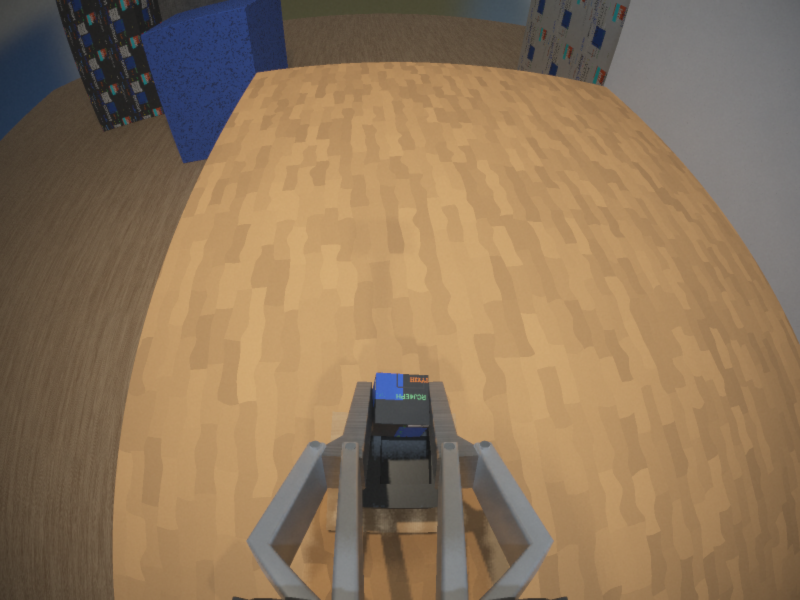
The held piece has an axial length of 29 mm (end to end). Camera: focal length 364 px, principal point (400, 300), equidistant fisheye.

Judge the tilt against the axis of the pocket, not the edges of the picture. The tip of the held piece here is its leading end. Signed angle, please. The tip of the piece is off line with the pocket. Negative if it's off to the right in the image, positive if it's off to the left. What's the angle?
6.1°
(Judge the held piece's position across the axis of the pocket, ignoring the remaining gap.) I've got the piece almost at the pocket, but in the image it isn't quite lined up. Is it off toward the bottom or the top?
top
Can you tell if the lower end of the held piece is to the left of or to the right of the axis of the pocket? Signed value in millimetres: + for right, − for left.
-6.3
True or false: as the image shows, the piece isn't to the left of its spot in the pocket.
False
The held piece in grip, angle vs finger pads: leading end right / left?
Left
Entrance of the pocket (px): (405, 459)
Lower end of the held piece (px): (395, 413)
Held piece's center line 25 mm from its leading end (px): (401, 400)
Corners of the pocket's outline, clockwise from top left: (380, 435), (430, 435), (431, 483), (380, 484)
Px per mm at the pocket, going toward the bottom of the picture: 1.7
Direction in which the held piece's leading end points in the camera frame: [-0.14, 0.56, 0.82]
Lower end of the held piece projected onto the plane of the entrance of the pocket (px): (395, 415)
